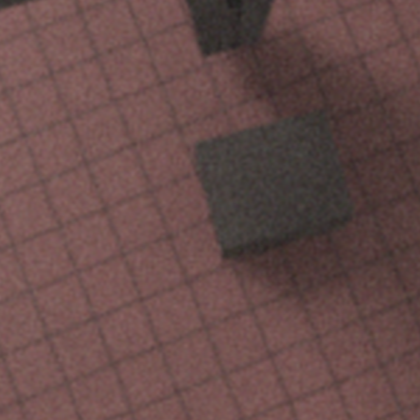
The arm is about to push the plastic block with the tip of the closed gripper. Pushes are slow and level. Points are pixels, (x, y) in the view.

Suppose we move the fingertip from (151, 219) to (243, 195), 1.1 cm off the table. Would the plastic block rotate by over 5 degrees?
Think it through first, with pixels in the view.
In the view, it goes mostly right.
The center of mass is at (272, 186).
The push's line passes through the center of mass.
Pushing right, through the center of mass, slides it with almost no turn.
Answer: No.
